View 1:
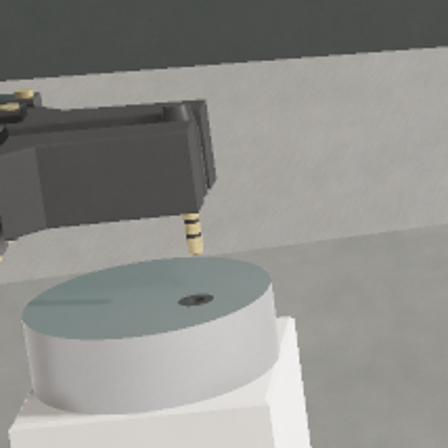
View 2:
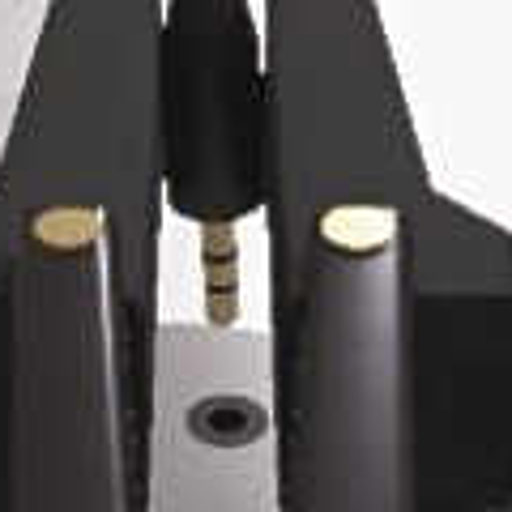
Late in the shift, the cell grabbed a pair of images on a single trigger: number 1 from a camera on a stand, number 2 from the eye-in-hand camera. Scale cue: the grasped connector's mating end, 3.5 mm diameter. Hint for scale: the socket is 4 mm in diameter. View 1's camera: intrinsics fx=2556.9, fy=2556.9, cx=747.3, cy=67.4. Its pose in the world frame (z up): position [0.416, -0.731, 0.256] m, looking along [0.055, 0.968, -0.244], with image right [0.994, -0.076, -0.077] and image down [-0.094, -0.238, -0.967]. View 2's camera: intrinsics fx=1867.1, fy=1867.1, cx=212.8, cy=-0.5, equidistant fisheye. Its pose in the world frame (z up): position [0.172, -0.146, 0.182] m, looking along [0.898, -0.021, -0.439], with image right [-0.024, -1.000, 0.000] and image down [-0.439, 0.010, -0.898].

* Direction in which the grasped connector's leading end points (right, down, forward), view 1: [0.09, 0.97, 0.21]
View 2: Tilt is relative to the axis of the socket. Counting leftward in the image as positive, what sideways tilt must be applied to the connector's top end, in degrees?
-2.2°
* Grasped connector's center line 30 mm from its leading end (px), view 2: (209, 41)
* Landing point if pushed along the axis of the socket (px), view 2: (222, 411)
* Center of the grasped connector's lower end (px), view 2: (222, 319)
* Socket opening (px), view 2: (227, 420)
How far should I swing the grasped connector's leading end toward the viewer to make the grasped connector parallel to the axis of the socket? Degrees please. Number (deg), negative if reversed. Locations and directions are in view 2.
0.7
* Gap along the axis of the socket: 1.12 cm
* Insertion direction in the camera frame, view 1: [0.08, 0.97, 0.24]
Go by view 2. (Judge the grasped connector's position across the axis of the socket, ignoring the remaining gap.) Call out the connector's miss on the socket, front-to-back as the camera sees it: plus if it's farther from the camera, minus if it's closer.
+1.4 mm
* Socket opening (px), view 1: (196, 300)
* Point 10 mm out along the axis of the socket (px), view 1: (190, 259)
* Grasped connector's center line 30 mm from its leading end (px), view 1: (178, 130)
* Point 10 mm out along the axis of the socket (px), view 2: (227, 339)
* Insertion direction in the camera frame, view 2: [0.00, 0.90, 0.44]
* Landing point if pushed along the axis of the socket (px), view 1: (202, 298)
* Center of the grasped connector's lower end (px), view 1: (196, 253)
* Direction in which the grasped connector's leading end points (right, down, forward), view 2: [0.04, 0.89, 0.45]
